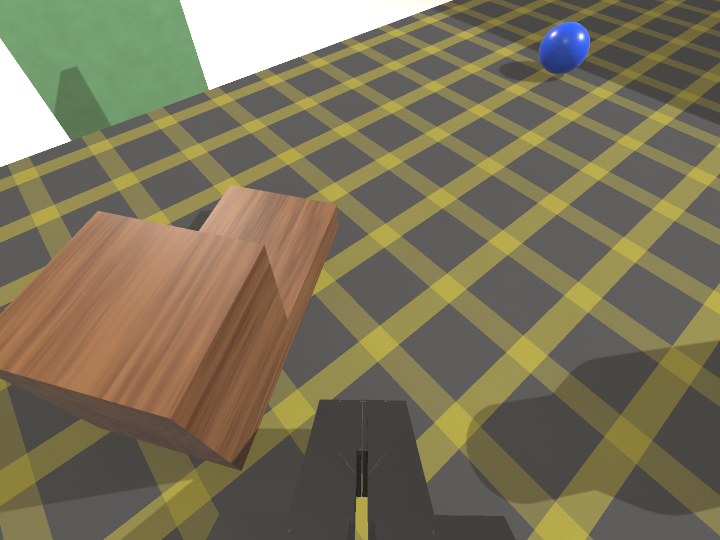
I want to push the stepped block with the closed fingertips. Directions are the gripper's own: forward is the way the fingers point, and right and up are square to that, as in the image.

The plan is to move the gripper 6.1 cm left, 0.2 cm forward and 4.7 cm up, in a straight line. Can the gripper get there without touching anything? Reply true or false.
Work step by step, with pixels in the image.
Path of the gripper's tip: [362, 418] to [165, 267]
Height above the table: 1.5 cm to 4.5 cm
After 2.4 cm, a finger hits the stepped block at [258, 352].
Answer: false

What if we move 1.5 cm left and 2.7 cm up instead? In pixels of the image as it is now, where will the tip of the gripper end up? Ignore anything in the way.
[315, 334]

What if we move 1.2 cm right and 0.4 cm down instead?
[402, 429]
